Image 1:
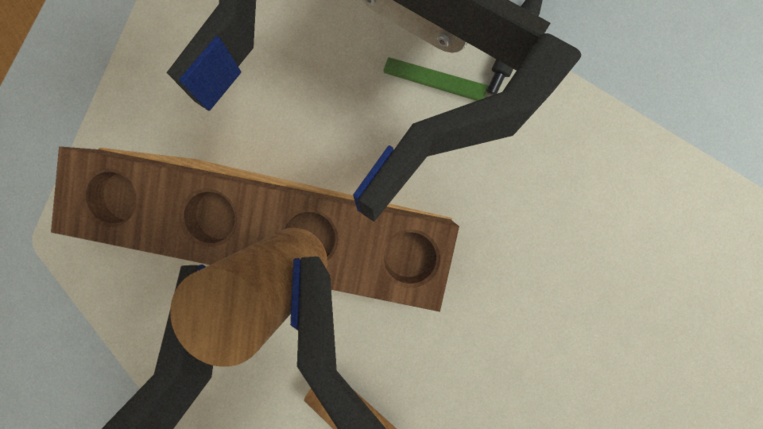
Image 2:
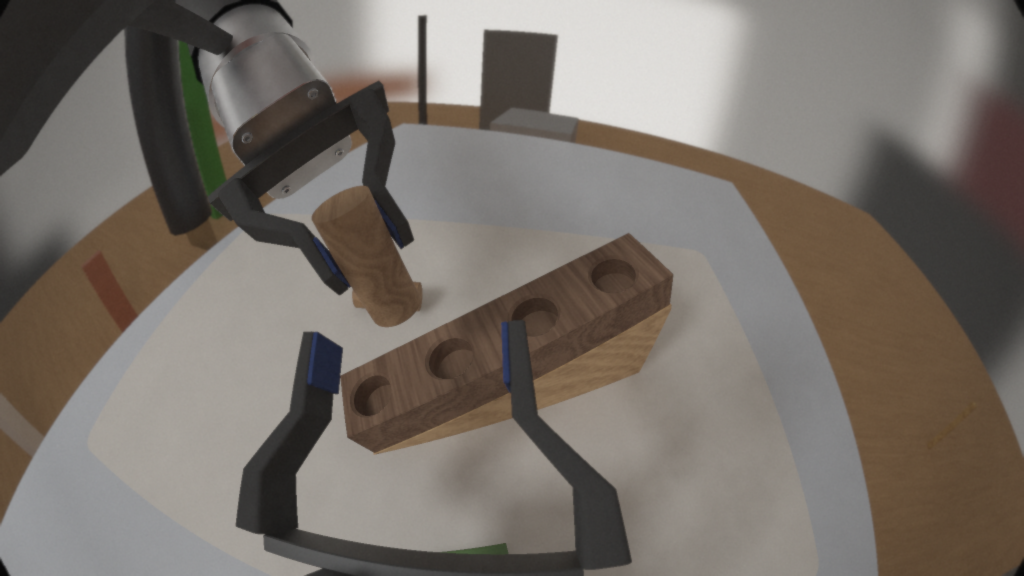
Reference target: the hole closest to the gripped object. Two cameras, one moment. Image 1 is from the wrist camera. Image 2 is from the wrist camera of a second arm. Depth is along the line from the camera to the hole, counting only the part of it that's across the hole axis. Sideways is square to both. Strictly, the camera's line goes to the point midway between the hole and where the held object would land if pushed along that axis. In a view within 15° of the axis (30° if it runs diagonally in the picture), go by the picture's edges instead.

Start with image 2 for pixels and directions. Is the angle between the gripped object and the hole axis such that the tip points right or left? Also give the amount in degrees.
6° left
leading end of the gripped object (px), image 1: (295, 259)
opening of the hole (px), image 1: (308, 238)
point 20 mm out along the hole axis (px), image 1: (298, 246)
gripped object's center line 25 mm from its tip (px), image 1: (267, 281)
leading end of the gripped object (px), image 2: (395, 306)
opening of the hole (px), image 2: (449, 356)
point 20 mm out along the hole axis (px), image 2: (433, 335)
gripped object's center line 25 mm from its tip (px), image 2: (370, 262)
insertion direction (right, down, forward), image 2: [0.25, 0.65, 0.72]
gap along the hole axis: 49.1 mm
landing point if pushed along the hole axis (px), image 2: (441, 363)
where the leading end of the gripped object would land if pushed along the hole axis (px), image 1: (320, 236)
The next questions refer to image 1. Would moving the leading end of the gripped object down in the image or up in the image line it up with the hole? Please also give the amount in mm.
0.9 mm down
